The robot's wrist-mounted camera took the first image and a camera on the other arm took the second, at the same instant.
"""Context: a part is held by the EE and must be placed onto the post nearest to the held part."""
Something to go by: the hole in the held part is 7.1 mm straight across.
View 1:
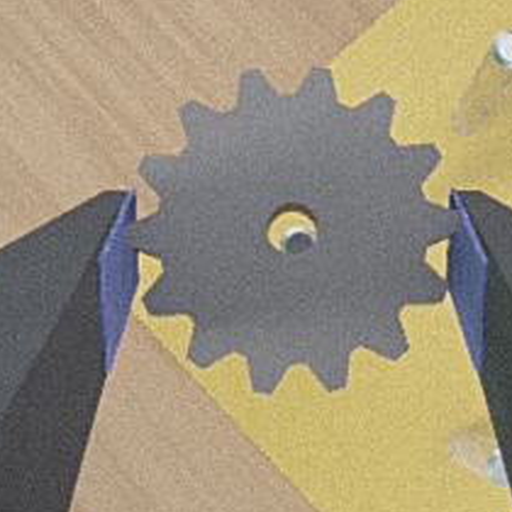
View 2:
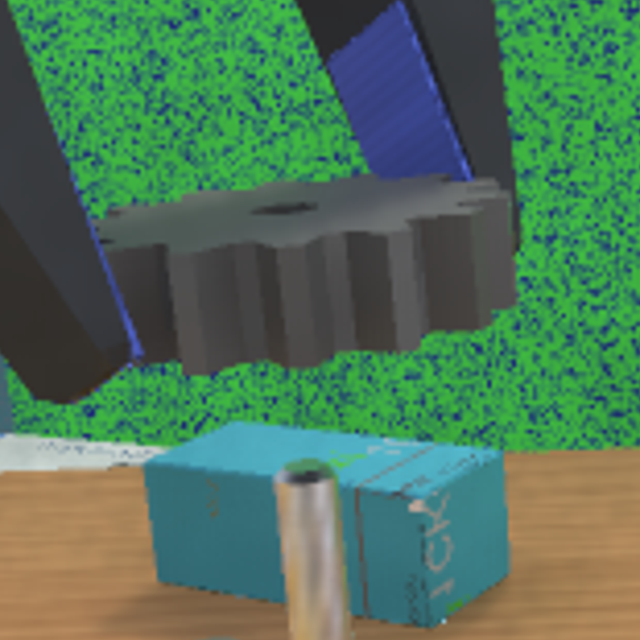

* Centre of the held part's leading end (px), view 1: (292, 236)
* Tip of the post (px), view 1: (299, 246)
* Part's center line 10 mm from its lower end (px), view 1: (292, 228)
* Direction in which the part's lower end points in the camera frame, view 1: [0.00, 0.10, 1.00]
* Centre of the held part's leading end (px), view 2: (296, 318)
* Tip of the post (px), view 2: (304, 465)
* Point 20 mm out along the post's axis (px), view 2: (286, 280)
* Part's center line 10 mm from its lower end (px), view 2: (285, 222)
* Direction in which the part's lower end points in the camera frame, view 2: [0.09, 0.94, 0.33]
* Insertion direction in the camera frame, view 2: [0.07, 0.94, 0.33]
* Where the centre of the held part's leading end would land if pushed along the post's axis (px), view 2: (310, 462)
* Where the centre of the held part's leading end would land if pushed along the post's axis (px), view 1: (293, 248)

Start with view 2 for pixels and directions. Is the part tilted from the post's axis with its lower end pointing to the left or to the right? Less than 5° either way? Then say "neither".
neither

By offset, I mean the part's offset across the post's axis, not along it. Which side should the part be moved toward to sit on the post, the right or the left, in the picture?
left

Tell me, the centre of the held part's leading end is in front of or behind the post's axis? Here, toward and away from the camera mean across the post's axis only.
Behind

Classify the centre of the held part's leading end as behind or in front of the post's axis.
Behind

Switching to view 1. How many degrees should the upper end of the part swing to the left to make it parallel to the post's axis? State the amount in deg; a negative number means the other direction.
1
